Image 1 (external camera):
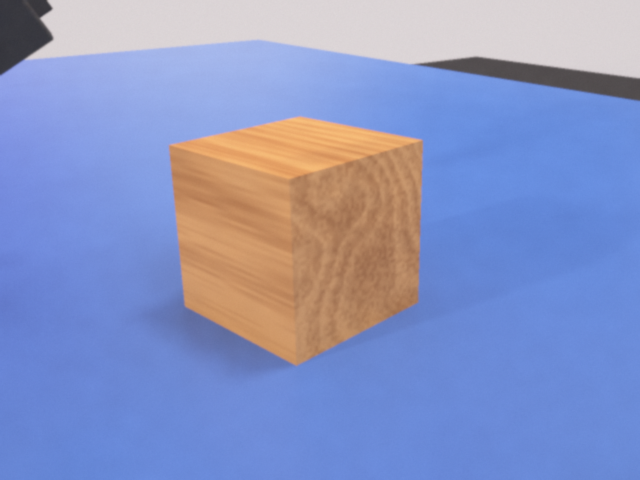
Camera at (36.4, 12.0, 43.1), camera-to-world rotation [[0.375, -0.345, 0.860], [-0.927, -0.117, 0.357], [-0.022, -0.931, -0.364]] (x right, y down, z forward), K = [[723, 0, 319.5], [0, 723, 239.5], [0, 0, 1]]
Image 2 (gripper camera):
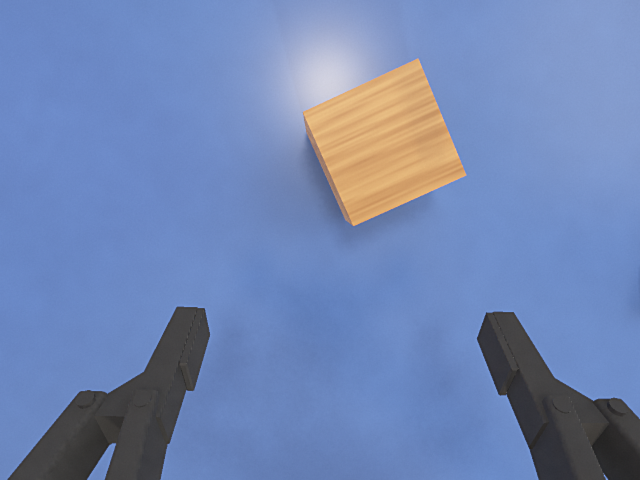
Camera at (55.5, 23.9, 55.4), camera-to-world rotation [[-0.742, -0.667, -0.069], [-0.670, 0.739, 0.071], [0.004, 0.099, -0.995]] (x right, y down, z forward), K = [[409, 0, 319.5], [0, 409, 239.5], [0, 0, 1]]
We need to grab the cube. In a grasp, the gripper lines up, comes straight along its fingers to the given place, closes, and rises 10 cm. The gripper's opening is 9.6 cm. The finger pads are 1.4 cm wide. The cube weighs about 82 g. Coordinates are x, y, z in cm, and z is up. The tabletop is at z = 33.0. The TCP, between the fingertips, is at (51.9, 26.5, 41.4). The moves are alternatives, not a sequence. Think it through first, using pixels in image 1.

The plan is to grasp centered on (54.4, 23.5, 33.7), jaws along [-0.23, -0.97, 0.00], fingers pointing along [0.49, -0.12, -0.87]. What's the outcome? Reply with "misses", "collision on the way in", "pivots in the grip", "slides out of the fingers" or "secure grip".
Open fingertips: (104, 246) and (326, 314)
Their height above the table: 0.7 cm
Way in: a finger hits the cube at (289, 183).
Answer: collision on the way in

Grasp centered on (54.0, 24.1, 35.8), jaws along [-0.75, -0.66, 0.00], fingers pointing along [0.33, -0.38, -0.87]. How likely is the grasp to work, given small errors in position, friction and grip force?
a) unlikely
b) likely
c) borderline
Open fingertips: (153, 175) and (202, 276)
Their height above the table: 2.8 cm
Way in: clear.
The fingers overlap it by 1.0 cm from their tips.
They meet a corner or a slope.
That's too steep for friction to hold.
Answer: a
